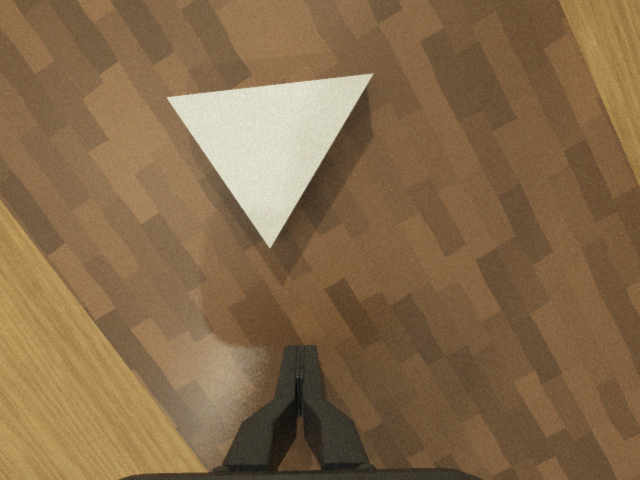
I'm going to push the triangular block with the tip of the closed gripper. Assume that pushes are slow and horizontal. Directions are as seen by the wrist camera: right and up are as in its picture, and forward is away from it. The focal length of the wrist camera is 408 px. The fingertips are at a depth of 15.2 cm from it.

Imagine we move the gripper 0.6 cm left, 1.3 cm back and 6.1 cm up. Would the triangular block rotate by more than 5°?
Yes.
